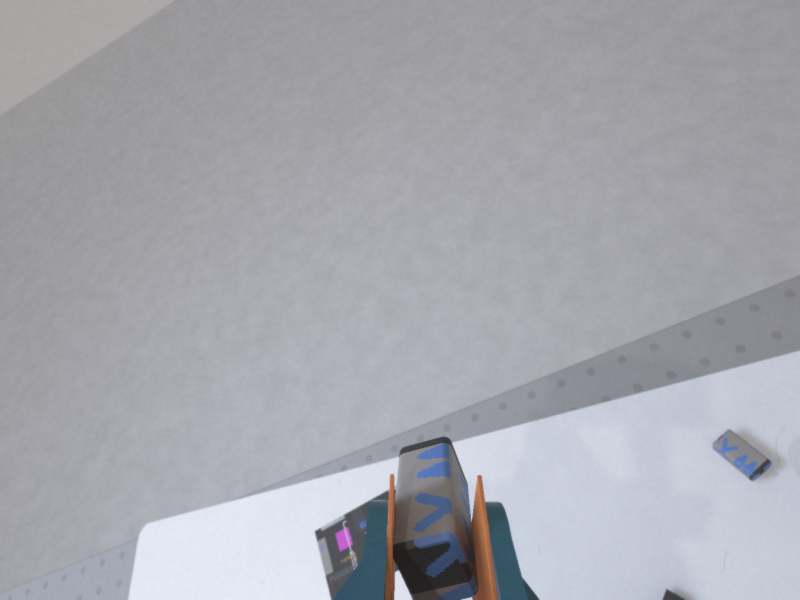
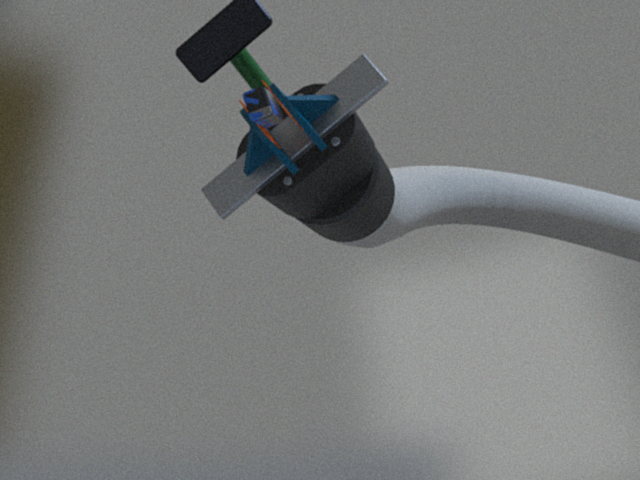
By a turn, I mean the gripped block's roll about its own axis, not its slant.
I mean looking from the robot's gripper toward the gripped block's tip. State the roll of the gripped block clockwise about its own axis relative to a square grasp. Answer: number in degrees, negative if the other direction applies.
-20
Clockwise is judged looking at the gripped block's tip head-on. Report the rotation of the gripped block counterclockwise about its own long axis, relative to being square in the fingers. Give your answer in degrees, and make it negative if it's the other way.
-20
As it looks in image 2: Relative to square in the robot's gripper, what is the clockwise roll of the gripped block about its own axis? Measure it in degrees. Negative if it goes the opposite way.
+20
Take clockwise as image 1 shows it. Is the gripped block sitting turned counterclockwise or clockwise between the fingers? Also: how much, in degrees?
20 degrees counterclockwise
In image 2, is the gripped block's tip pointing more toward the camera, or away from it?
toward
